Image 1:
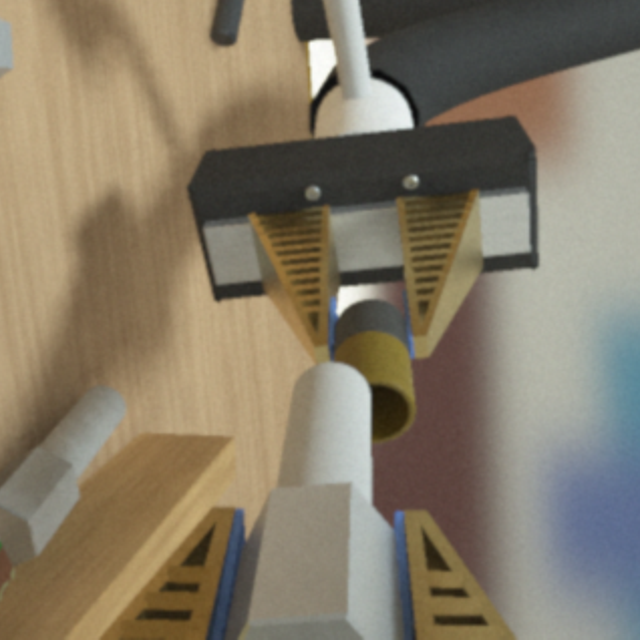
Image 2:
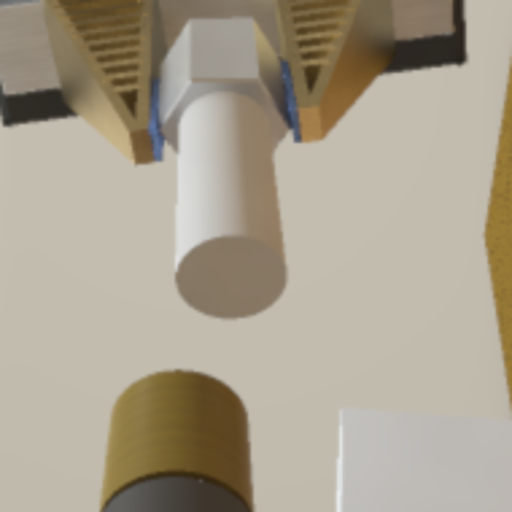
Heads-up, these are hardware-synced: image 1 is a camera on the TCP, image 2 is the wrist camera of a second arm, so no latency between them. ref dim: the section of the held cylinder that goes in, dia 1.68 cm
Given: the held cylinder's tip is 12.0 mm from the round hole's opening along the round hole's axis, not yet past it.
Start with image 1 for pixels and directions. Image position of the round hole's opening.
x=373, y=412
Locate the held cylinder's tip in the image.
x=331, y=397
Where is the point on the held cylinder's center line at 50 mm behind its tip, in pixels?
x=315, y=596
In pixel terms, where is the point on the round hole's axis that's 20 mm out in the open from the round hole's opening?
x=375, y=480
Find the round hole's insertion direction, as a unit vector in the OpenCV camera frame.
[0.00, -0.40, 0.92]
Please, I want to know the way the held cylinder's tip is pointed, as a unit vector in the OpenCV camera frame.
[0.01, -0.27, 0.96]
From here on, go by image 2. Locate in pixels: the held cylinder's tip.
x=231, y=278
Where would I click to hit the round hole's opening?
x=179, y=422
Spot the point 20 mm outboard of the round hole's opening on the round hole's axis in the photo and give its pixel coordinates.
x=181, y=333
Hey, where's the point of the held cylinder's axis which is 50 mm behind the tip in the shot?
x=223, y=98
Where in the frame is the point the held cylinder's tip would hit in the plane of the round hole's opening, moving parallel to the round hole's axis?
x=233, y=330
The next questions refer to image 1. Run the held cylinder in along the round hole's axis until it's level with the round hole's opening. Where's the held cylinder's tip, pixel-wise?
x=332, y=360
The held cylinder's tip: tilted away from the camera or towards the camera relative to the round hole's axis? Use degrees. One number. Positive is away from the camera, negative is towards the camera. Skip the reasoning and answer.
8
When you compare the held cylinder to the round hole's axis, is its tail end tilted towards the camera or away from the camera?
towards
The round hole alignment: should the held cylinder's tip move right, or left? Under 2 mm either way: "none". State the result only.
right
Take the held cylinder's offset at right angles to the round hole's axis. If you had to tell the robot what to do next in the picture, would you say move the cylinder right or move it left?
I'd say move it right.
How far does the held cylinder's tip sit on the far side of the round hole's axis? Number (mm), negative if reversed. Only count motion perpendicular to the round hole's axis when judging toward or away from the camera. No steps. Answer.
-15
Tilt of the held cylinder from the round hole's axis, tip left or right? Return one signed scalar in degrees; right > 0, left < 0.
1
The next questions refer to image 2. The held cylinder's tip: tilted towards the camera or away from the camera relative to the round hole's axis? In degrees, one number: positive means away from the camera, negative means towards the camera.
8
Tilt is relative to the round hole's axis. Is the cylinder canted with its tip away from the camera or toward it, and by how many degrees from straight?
Tip away from the camera, 8°
